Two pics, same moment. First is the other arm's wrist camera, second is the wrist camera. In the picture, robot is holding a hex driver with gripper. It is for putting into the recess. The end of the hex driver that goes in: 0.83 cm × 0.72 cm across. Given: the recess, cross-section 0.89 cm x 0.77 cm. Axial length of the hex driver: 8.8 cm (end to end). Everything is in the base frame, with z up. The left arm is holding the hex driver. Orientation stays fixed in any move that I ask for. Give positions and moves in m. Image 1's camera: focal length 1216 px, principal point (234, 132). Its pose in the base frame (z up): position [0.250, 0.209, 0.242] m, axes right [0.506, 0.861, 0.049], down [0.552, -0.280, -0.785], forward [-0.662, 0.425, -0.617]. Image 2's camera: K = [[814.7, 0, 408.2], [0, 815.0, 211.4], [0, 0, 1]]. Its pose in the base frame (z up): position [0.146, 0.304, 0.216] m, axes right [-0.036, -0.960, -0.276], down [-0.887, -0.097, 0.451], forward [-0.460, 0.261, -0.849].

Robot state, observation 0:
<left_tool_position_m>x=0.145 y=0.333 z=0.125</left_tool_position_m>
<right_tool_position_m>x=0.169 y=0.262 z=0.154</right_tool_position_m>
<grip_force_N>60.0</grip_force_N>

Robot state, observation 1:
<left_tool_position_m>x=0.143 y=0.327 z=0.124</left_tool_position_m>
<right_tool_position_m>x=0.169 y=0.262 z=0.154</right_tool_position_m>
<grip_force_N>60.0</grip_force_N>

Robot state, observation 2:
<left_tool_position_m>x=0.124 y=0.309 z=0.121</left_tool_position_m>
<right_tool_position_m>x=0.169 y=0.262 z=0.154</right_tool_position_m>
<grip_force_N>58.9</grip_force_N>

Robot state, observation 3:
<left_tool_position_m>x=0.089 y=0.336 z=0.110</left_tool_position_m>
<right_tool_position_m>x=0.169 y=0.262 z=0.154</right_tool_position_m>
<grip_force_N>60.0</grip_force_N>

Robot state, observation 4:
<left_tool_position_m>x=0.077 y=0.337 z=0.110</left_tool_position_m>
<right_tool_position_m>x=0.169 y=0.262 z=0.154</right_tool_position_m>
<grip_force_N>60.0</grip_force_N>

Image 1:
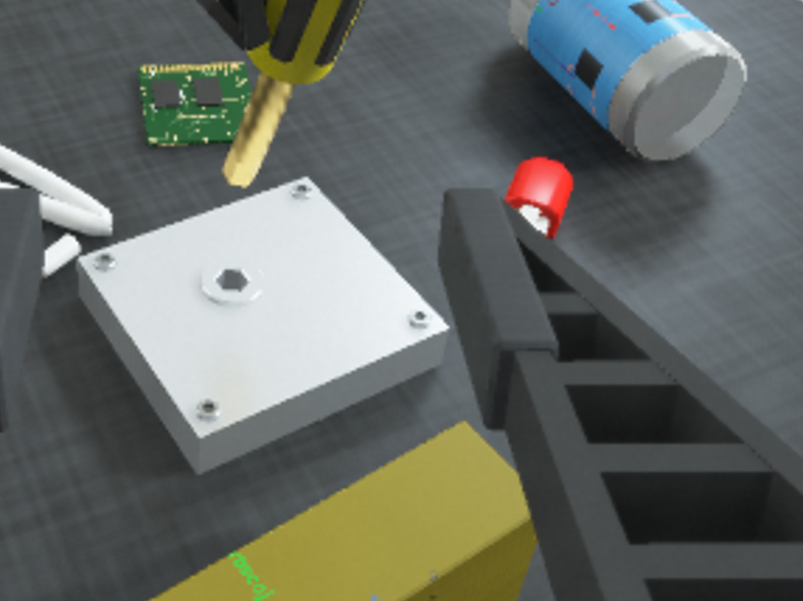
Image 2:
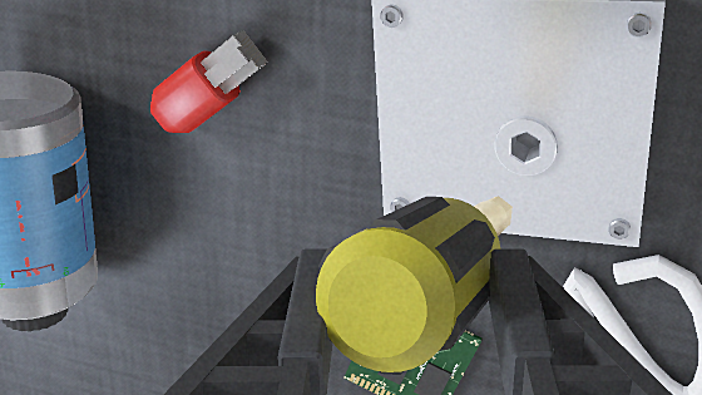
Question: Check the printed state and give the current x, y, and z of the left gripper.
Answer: x=0.077 y=0.337 z=0.110

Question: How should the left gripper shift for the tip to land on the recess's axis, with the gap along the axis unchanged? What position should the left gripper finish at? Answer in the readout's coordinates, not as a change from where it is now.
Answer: x=0.080 y=0.336 z=0.110

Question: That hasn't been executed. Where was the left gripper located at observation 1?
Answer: x=0.143 y=0.327 z=0.124
